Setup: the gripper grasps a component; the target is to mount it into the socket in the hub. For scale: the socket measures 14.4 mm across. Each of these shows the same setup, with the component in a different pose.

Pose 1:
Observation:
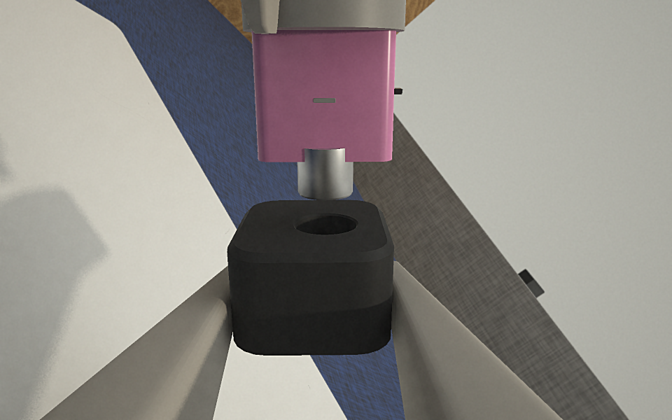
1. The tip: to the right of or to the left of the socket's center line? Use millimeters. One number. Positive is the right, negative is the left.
0.0
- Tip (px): (325, 193)

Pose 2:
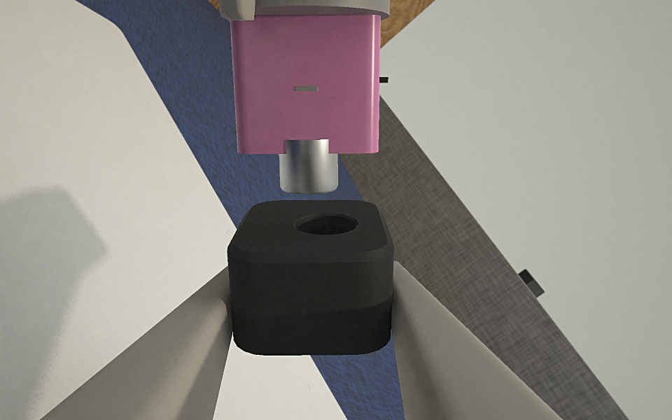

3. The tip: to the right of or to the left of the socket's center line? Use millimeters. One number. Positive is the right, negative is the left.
-3.6
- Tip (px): (309, 188)
